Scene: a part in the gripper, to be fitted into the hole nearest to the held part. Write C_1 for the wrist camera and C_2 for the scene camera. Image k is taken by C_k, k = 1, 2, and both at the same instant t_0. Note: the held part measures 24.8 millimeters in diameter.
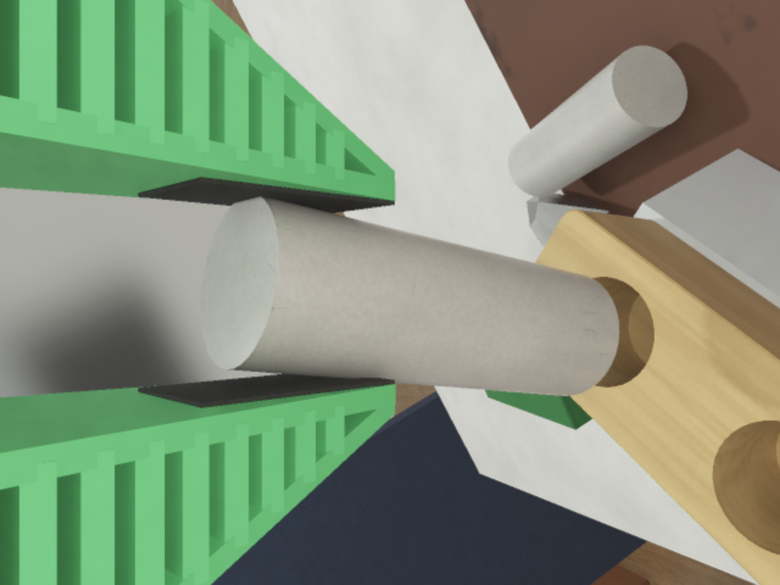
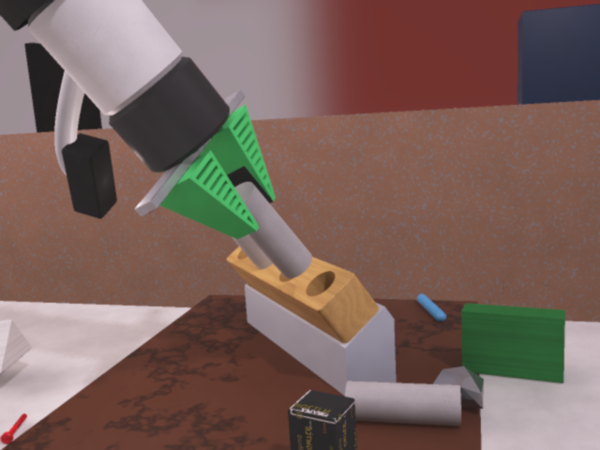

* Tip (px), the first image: (566, 333)
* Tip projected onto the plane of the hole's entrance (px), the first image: (624, 330)
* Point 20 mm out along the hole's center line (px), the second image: (305, 264)
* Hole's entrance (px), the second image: (320, 283)
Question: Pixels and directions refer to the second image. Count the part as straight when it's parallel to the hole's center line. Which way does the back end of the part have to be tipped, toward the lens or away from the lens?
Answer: Away from the lens
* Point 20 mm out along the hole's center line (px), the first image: (549, 335)
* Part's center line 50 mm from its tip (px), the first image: (363, 301)
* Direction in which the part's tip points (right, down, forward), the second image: [0.53, 0.66, 0.53]
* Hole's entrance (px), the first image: (602, 331)
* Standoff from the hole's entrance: 22.0 mm
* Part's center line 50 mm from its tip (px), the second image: (257, 217)
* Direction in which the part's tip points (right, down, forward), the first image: [0.79, 0.14, 0.59]
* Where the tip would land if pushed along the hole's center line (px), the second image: (314, 285)
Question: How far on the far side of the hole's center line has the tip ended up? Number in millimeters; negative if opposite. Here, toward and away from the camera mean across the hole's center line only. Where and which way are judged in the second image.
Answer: 3.0
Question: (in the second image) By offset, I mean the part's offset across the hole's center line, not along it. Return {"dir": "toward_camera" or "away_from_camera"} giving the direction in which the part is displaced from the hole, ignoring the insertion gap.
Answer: {"dir": "away_from_camera"}
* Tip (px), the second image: (297, 264)
